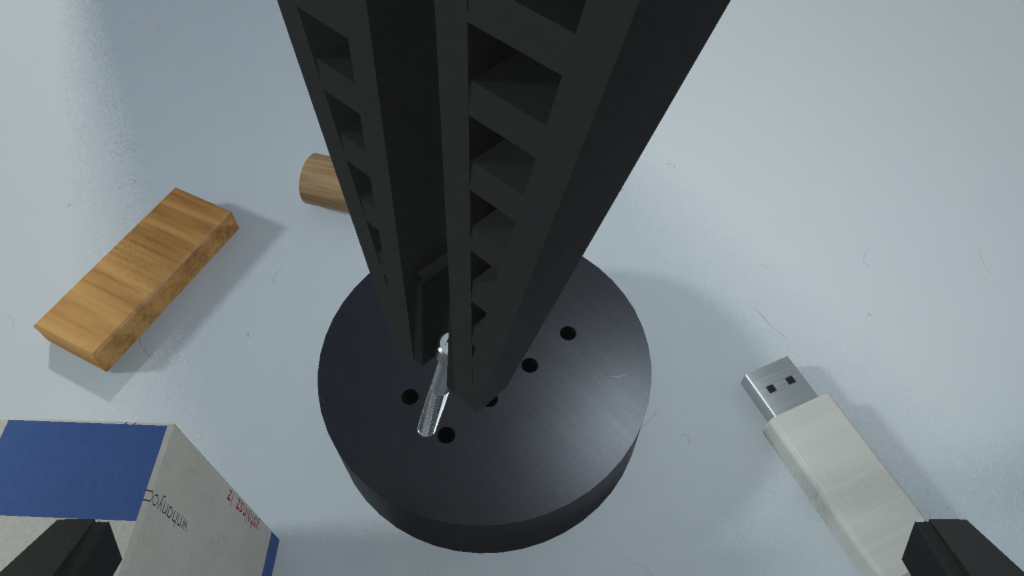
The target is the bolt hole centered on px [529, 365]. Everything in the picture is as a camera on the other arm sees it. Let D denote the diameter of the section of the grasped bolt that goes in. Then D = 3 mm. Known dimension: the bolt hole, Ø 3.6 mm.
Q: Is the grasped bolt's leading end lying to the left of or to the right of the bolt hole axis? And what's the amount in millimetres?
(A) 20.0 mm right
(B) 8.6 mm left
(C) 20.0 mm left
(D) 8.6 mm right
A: C

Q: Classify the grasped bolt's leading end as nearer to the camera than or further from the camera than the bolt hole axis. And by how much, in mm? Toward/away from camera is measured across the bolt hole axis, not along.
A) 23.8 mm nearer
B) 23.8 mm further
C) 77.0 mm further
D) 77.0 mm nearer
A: A

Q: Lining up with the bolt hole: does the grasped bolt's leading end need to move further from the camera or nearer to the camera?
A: further

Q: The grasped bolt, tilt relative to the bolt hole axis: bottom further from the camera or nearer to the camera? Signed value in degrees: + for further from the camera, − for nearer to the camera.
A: -1

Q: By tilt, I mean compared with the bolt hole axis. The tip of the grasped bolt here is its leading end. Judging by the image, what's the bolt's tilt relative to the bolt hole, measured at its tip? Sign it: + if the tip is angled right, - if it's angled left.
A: -14°

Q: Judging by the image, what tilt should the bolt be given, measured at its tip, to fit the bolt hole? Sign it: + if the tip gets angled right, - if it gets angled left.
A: 14°
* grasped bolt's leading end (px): [426, 429]
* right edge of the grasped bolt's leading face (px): [435, 429]
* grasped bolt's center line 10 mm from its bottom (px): [435, 400]
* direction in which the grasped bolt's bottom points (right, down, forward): [-0.24, 0.59, 0.77]
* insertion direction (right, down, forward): [0.00, 0.57, 0.82]
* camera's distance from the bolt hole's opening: 15.8 cm
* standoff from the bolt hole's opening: 24.7 mm
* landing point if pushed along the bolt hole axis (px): [438, 482]
